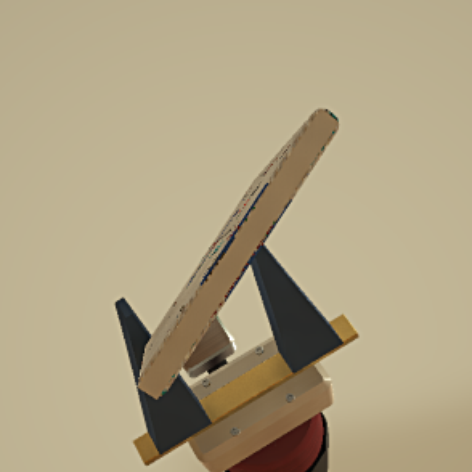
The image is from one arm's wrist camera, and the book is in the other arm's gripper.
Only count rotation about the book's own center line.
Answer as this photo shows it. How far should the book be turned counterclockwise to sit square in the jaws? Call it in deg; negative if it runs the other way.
-26
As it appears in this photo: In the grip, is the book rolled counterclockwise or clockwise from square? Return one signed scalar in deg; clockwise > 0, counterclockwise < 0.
-26
